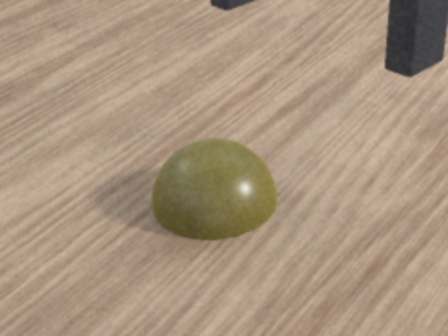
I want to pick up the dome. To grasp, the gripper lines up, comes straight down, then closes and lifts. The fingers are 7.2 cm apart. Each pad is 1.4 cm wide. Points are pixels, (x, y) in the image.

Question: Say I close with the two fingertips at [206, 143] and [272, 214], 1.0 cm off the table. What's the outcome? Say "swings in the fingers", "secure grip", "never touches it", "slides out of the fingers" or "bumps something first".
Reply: secure grip
